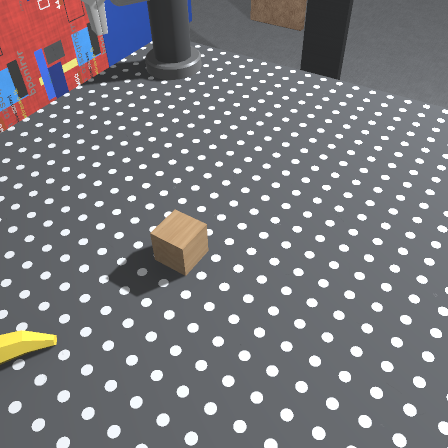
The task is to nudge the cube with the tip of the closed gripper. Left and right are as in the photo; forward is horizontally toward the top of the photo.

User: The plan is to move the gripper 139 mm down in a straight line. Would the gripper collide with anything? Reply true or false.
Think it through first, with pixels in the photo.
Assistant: Path of the gripper's tip: (99, 31) to (124, 149)
Height above the table: 172 mm to 32 mm
Nothing is in the way.
Answer: false
